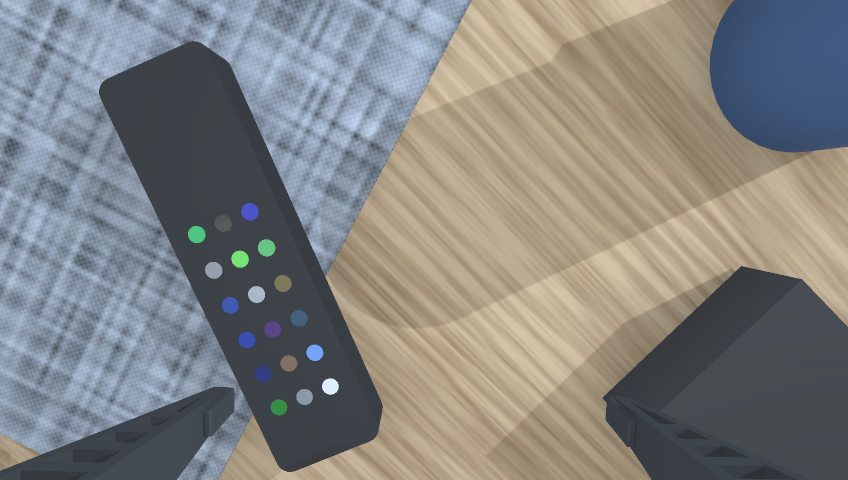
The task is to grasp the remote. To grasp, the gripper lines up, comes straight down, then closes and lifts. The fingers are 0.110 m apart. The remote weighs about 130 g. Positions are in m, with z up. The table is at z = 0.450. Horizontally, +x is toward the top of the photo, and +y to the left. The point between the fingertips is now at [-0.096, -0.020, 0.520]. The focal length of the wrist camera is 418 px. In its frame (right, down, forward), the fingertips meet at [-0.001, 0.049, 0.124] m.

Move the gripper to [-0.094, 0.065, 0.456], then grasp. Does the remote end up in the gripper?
Yes
